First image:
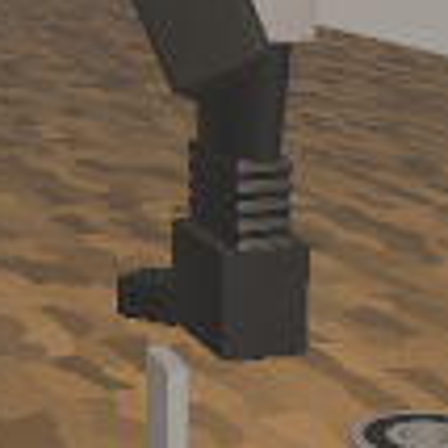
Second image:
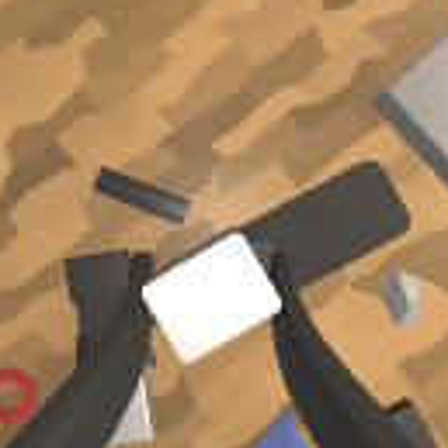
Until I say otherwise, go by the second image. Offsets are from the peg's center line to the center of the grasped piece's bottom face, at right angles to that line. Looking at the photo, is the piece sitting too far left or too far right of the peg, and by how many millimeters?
Too far left, 9 mm

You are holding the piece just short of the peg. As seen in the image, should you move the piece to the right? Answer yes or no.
Yes

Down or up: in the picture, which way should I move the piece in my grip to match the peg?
down

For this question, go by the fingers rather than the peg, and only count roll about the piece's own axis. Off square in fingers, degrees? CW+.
-31°

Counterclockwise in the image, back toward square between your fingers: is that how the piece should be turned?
No

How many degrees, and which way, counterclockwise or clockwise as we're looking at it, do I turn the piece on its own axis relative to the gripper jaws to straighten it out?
31 degrees clockwise
